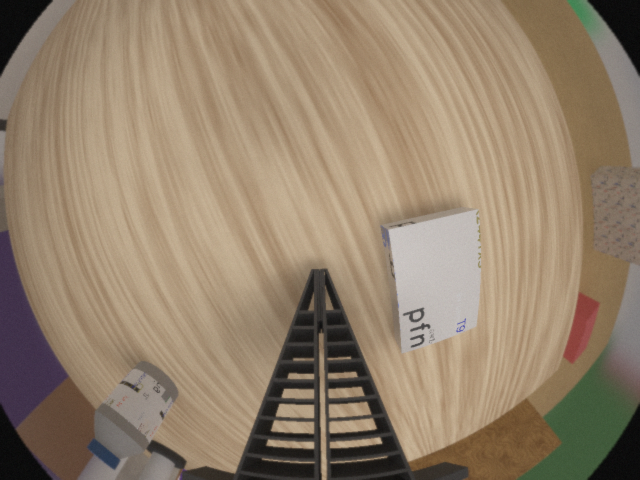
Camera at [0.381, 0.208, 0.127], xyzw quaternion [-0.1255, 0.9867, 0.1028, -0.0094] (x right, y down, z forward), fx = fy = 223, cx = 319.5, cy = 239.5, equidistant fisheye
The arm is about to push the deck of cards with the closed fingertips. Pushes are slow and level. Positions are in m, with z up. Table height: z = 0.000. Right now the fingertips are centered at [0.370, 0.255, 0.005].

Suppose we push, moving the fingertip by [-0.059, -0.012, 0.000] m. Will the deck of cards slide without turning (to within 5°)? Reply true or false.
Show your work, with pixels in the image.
The push goes from [319, 277] to [416, 280].
In the image, it goes mostly right.
The center of mass is at [436, 282].
The push's line passes through the center of mass.
Pushing right, through the center of mass, slides it with almost no turn.
Answer: true
